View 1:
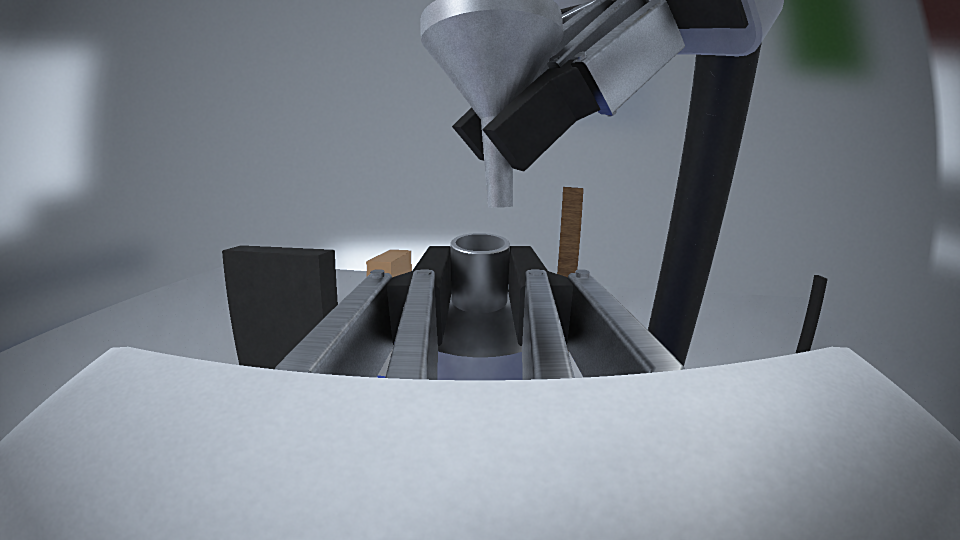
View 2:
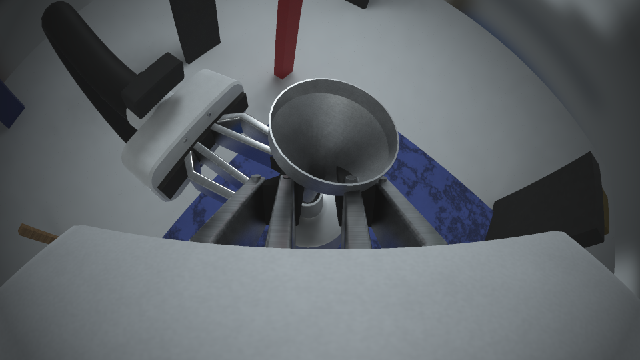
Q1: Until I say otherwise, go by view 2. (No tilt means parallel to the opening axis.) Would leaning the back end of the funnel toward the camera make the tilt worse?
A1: Yes

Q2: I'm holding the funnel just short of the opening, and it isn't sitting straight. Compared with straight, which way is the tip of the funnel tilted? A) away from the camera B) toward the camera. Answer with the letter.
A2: A

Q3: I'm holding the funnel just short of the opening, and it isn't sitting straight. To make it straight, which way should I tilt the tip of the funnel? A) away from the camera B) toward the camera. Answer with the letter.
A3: B

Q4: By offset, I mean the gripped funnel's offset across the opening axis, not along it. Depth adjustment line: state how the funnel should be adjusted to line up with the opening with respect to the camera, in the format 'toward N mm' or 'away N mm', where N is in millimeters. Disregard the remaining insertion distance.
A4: away 10 mm

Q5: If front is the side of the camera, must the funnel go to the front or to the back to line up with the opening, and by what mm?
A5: To the back, 10 mm.

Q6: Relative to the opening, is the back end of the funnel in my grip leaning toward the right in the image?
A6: Yes

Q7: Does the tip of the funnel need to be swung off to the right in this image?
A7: Yes.

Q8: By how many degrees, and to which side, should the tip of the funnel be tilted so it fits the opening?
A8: 11° to the right
